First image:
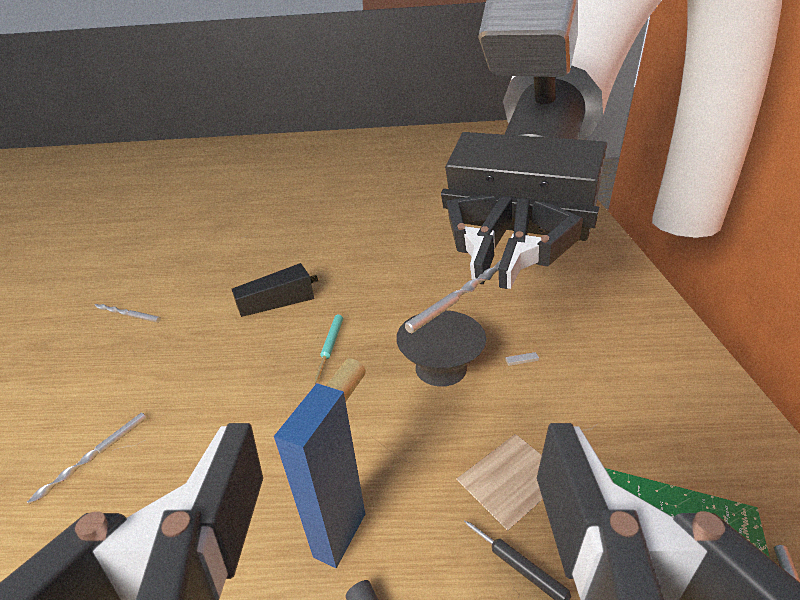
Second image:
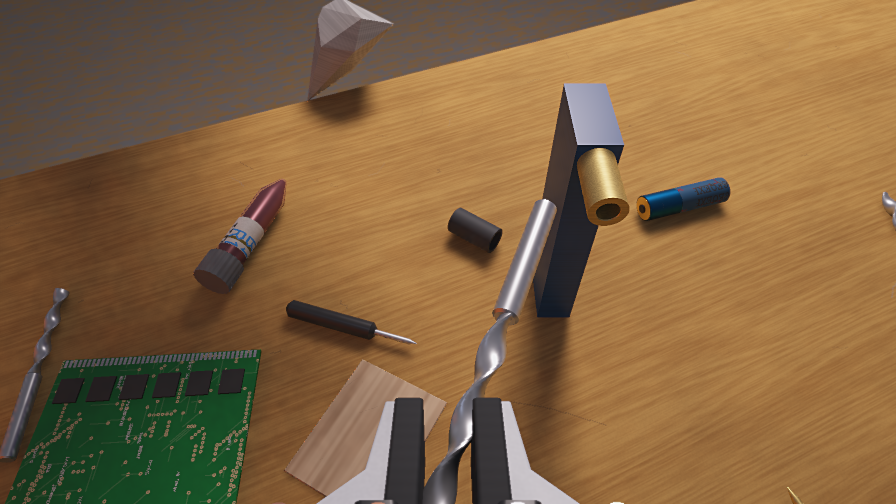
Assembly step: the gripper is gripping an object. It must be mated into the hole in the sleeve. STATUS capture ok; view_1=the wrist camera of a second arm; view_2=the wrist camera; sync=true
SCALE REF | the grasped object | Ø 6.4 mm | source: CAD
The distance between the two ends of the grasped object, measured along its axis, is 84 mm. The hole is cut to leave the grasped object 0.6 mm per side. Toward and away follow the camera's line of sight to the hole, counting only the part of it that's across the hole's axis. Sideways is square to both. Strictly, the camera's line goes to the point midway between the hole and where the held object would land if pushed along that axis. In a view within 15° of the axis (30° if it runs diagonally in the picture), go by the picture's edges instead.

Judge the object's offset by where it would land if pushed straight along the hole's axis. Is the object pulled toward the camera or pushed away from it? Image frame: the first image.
pulled
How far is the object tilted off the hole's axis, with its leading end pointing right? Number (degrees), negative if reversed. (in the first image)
-18
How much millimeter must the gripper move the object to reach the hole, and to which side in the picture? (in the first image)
10.8 mm to the left
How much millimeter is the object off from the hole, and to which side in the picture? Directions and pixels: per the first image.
10.8 mm to the right
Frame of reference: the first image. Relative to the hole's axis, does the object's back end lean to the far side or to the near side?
near side
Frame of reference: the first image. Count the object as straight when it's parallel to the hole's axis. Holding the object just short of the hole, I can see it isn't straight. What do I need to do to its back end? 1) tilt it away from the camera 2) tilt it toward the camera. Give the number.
1
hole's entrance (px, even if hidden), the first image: (354, 368)
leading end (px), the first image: (408, 328)
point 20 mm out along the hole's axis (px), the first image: (371, 345)
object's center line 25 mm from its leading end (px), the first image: (440, 307)
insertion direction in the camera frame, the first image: [-0.41, 0.54, -0.73]
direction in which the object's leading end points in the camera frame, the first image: [-0.71, 0.44, -0.55]
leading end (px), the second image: (545, 206)
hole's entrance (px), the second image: (608, 212)
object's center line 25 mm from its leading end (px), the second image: (519, 276)
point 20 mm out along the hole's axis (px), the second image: (620, 261)
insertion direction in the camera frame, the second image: [0.00, -0.78, 0.63]
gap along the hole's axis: 17.5 mm
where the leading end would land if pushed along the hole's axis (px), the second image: (539, 162)
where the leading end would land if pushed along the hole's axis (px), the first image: (394, 349)
